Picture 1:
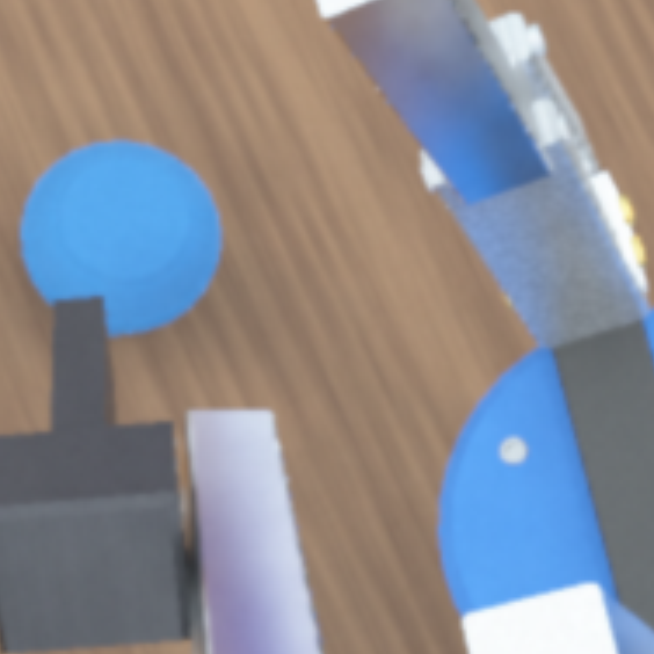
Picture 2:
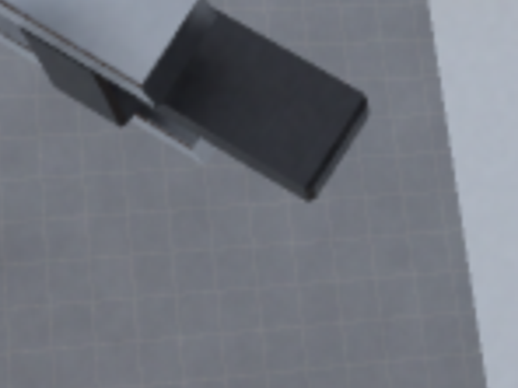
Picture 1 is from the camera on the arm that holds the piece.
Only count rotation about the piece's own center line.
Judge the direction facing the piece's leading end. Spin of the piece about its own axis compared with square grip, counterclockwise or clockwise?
clockwise

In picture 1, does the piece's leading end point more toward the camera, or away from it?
away
